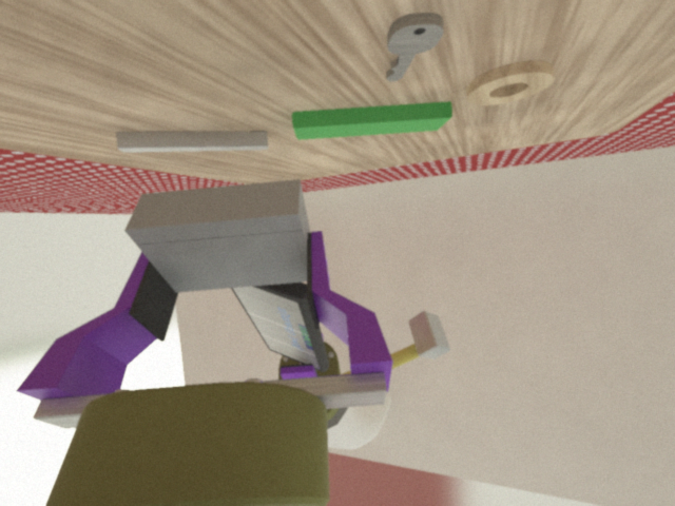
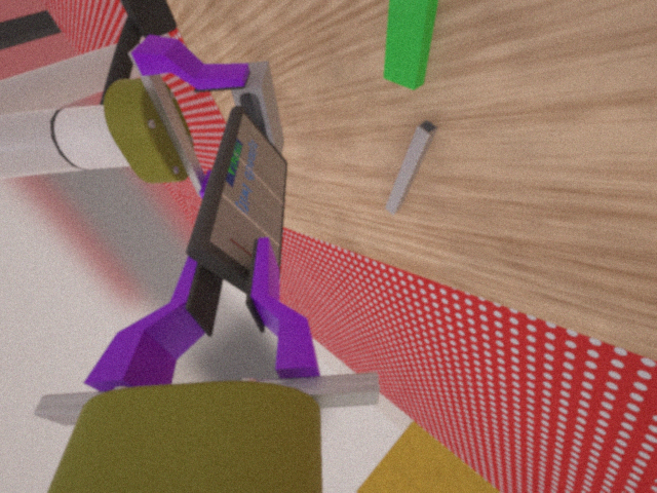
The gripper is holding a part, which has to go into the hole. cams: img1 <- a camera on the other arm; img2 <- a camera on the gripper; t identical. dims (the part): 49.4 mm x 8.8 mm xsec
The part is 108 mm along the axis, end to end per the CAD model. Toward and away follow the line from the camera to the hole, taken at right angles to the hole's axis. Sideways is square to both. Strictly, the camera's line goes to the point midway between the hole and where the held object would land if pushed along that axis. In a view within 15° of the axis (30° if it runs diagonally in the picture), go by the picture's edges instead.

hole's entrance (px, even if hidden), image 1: [247, 269]
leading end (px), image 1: [262, 276]
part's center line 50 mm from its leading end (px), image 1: [282, 321]
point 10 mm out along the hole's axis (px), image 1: [253, 281]
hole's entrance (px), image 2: [257, 133]
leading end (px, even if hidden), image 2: [261, 139]
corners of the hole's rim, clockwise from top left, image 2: [237, 93], [257, 92], [274, 165], [258, 166]
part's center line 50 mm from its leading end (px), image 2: [252, 190]
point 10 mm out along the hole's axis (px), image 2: [255, 141]
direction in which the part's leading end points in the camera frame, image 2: [-0.04, -0.76, 0.65]
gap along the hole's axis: 13.2 mm
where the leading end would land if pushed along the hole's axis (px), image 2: [263, 128]
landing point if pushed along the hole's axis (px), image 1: [255, 260]

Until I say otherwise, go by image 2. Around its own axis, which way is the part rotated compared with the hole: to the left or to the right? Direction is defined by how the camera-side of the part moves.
left

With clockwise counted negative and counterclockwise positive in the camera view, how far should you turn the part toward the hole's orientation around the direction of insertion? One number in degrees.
-26°

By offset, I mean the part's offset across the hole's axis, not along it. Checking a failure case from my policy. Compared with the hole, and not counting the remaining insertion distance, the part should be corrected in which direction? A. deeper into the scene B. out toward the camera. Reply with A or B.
A

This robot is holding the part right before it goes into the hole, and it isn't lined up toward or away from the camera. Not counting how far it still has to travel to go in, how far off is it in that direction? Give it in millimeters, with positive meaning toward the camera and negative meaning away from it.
+4.9 mm

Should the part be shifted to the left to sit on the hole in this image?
Yes

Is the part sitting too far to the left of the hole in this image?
No

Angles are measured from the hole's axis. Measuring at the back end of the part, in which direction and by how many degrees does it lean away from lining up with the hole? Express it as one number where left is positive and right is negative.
-2°

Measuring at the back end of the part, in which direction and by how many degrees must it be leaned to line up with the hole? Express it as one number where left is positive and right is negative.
+2°

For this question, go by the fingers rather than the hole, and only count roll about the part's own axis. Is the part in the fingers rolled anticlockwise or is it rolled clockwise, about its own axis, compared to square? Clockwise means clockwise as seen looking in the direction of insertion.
anticlockwise

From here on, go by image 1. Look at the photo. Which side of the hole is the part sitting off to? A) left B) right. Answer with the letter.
B

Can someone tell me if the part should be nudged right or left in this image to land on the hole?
It should be nudged left.
